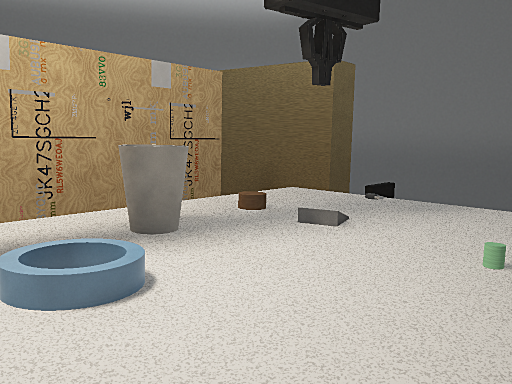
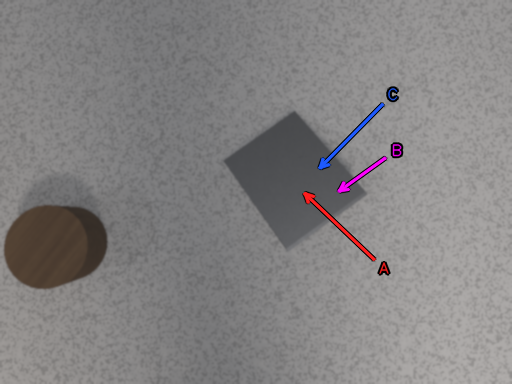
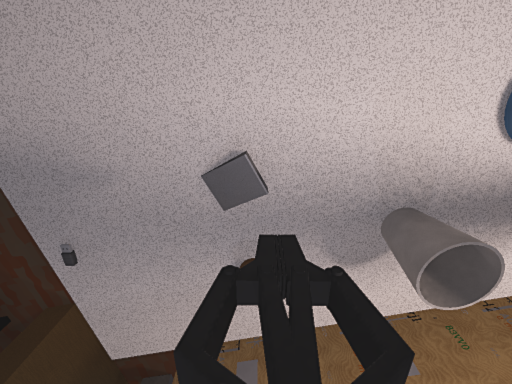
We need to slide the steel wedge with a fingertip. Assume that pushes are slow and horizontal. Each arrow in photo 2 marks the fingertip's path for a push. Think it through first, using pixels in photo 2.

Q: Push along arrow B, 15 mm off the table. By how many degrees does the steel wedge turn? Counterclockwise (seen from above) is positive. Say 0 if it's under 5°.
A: Center of mass: (298, 188)
Path: (384, 158) to (339, 190)
Looking along the push, its line passes 14 mm left of the center of mass.
Pushing on the left turns it clockwise.
Answer: -20
